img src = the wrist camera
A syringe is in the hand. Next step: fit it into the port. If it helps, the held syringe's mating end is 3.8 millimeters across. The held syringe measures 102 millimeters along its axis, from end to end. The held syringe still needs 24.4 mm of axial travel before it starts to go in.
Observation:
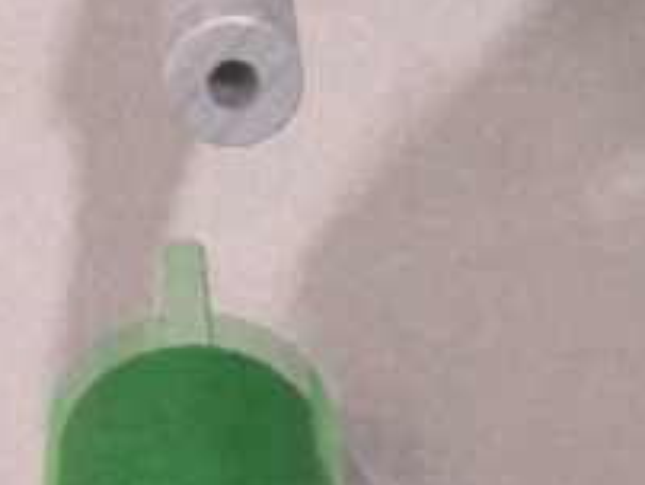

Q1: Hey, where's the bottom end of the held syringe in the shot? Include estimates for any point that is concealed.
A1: (184, 256)
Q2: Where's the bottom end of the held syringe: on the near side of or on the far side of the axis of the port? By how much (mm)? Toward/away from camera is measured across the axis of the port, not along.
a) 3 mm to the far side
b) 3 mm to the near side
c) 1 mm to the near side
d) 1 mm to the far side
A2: d
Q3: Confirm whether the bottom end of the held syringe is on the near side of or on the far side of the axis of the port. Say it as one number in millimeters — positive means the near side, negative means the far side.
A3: -1
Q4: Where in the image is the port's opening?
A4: (233, 84)
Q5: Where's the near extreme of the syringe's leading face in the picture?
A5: (182, 237)
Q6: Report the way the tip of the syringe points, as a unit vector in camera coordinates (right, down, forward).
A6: [-0.04, -0.62, 0.78]
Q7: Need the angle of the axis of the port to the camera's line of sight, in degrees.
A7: 25.0 degrees
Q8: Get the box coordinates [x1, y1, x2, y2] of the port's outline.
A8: [207, 59, 260, 109]
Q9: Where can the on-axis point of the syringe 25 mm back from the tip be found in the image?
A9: (191, 449)
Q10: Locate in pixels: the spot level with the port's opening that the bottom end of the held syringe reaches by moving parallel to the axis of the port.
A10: (177, 104)
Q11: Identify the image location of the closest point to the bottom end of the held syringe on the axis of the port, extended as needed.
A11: (246, 235)
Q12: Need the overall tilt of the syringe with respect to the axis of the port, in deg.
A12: 0.2 degrees
